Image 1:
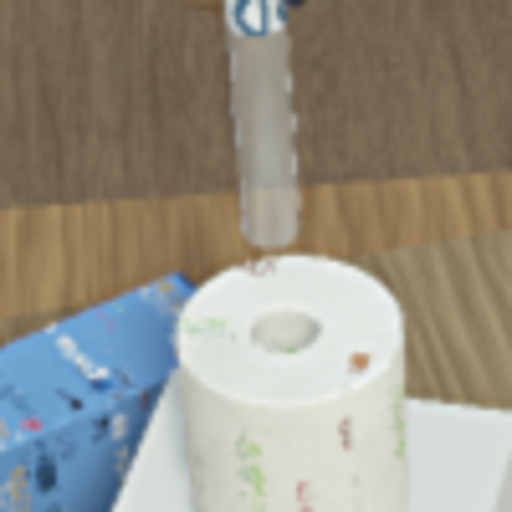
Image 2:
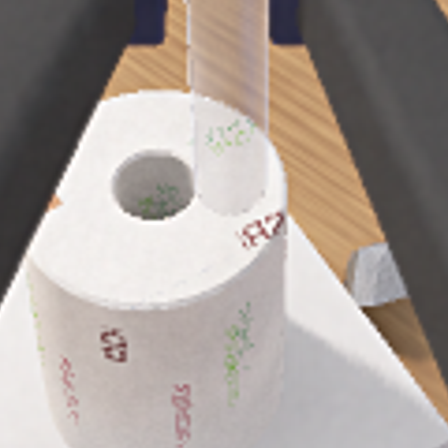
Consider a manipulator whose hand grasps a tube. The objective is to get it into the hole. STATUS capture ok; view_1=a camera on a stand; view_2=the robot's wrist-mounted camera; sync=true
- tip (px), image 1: (272, 232)
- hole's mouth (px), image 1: (284, 328)
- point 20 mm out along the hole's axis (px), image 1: (278, 241)
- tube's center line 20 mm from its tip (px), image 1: (265, 144)
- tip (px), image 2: (230, 188)
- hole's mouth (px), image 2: (155, 184)
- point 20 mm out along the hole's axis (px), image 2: (149, 90)
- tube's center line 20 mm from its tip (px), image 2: (228, 87)
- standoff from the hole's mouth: 10.1 mm
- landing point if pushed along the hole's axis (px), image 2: (231, 234)
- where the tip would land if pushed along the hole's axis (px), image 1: (275, 275)

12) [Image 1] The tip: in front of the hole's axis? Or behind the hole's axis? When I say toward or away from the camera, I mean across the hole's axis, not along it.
behind

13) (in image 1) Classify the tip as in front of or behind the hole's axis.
behind
